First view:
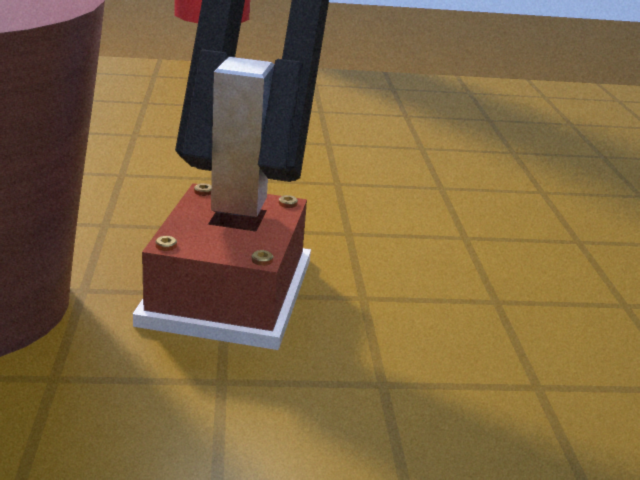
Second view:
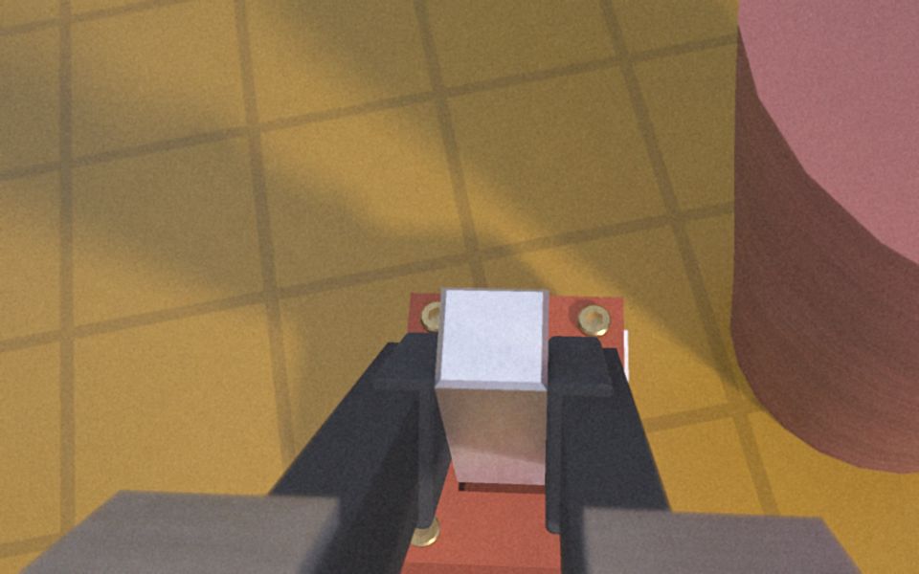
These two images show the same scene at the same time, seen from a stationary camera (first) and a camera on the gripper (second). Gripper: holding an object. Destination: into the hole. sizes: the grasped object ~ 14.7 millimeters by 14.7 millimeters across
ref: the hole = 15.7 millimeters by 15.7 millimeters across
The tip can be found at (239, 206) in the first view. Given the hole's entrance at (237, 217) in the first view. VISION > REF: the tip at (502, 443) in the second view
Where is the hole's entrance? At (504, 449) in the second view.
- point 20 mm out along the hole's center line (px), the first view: (240, 159)
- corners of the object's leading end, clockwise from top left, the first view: (224, 195), (263, 200), (254, 217), (214, 211)
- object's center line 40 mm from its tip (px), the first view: (244, 84)
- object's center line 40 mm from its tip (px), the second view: (494, 352)
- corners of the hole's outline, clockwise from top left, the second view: (462, 405), (550, 408), (548, 494), (457, 491)
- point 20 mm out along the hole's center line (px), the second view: (501, 410)
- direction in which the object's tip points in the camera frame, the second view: [0.07, 0.45, 0.89]
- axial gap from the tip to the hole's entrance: 3.9 mm
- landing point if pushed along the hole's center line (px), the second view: (503, 450)
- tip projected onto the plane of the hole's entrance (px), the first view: (238, 217)
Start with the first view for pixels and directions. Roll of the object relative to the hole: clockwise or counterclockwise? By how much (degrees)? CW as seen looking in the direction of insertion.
0°
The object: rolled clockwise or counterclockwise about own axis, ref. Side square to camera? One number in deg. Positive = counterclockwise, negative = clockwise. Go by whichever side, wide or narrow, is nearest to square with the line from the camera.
-13
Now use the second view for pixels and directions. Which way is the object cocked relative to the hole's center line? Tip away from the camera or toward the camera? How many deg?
0°
